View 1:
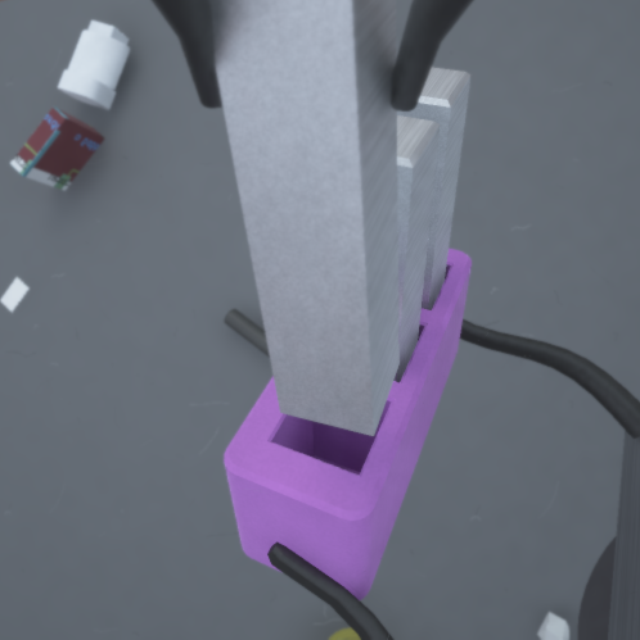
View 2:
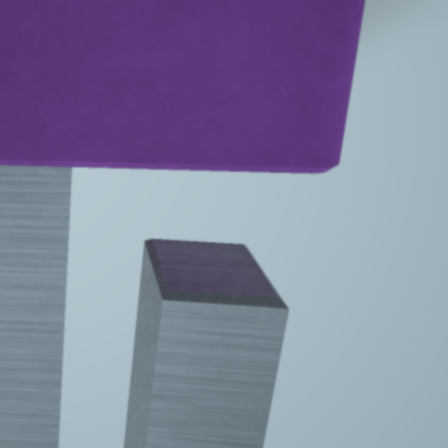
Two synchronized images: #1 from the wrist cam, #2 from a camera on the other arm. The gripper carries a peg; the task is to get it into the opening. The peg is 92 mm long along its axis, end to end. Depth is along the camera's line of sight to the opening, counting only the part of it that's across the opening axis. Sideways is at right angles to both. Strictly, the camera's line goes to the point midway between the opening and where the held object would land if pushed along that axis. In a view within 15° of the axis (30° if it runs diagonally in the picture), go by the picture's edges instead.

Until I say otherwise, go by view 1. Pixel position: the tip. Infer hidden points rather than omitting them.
(341, 391)
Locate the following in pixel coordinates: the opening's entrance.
(332, 419)
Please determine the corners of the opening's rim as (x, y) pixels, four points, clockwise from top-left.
(309, 373), (391, 399), (359, 473), (270, 439)
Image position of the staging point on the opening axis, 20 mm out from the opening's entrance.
(331, 358)
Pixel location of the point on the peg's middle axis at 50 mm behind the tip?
(320, 166)
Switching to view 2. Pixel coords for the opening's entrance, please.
(173, 144)
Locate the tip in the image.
(209, 265)
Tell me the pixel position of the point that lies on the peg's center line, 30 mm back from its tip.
(189, 413)
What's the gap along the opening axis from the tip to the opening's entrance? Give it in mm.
19 mm
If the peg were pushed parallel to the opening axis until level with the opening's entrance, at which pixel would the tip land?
(222, 153)
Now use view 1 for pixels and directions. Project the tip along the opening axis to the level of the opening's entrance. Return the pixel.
(342, 448)
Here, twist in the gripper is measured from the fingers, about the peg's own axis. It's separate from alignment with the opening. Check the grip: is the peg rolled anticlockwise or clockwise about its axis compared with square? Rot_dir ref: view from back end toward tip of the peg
clockwise
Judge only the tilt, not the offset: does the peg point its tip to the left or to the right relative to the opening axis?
right
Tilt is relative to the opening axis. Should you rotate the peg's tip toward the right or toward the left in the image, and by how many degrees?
Toward the left, 3°
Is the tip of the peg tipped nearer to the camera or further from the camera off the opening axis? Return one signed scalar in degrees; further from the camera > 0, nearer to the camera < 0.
-1
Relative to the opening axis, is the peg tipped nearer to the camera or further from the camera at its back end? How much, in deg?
further, 1°
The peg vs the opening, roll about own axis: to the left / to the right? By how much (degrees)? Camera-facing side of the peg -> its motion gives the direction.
right, 4°
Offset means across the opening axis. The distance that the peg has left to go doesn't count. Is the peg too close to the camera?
Yes.
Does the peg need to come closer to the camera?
No.
